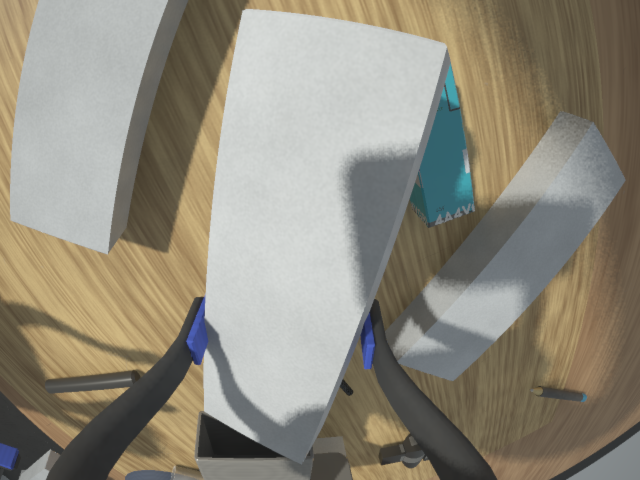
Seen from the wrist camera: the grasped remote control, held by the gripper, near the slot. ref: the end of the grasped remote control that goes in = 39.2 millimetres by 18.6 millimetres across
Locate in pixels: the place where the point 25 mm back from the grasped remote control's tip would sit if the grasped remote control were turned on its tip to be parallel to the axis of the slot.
(260, 379)
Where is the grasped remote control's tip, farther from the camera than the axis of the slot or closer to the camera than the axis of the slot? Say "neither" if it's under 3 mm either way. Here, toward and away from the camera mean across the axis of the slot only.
neither
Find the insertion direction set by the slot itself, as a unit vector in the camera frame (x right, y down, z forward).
[-0.08, 0.88, 0.47]
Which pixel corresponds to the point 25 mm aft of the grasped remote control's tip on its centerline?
(272, 379)
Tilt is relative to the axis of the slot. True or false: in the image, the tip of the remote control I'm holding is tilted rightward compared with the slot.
False
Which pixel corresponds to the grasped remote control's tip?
(263, 421)
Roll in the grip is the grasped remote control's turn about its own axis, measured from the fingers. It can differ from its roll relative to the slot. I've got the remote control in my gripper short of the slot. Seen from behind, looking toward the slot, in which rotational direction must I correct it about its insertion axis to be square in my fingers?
Counter-clockwise
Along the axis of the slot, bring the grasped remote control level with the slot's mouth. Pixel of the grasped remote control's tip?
(264, 431)
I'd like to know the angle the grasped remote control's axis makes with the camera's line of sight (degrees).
33
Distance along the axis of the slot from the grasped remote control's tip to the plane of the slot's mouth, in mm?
7.4 mm
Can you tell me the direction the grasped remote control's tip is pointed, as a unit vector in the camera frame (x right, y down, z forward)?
[-0.22, 0.87, 0.45]
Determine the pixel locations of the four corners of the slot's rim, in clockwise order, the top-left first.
(201, 412), (304, 412), (310, 455), (197, 457)
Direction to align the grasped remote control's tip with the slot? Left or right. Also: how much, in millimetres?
4.3 mm left
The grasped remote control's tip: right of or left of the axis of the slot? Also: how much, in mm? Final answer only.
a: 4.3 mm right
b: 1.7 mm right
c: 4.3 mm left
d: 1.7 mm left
a
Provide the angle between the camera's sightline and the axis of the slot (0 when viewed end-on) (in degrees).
30
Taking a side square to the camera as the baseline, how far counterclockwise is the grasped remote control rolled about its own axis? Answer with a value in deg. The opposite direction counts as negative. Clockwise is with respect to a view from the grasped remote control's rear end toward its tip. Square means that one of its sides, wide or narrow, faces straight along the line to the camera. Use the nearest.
-20
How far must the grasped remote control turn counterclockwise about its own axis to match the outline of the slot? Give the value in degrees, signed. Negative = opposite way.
31
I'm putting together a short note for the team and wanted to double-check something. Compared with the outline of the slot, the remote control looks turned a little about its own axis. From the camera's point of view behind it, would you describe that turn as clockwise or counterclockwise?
Clockwise
